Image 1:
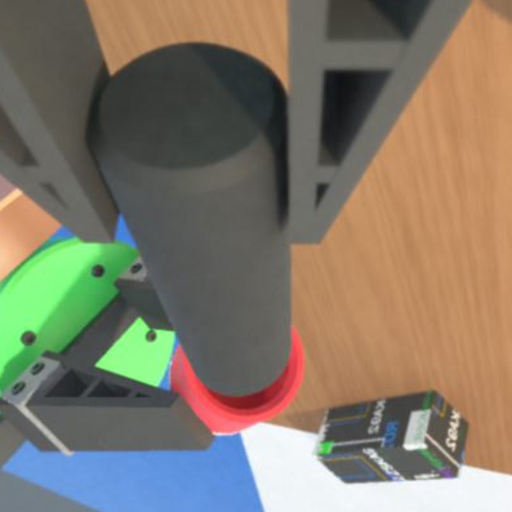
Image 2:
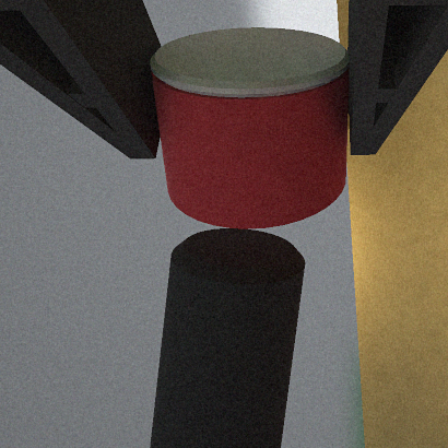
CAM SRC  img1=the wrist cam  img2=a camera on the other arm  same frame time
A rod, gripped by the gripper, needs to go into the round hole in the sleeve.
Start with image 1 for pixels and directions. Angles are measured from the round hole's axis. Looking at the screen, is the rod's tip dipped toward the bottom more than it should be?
Yes
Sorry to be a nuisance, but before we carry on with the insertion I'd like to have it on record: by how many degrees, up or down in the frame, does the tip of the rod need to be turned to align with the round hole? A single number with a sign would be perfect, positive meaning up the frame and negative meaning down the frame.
+5°
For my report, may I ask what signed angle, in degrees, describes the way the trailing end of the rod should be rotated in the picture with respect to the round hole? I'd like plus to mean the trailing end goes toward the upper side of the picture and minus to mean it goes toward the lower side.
-5°
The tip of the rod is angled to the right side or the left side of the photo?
It is angled to the right side.
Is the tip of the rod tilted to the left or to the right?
The tip is tilted to the right.
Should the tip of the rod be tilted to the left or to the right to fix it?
The tip should be tilted to the left.
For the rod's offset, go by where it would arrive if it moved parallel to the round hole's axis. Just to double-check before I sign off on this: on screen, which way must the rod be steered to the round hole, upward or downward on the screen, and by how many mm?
Upward, 0.7 mm
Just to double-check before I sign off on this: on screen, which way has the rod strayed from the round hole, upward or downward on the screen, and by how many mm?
Downward, 0.7 mm
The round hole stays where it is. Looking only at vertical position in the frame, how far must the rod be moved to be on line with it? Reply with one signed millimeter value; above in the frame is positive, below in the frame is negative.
+0.7 mm
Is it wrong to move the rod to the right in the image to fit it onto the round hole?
No
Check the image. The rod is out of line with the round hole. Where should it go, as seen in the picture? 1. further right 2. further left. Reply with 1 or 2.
1
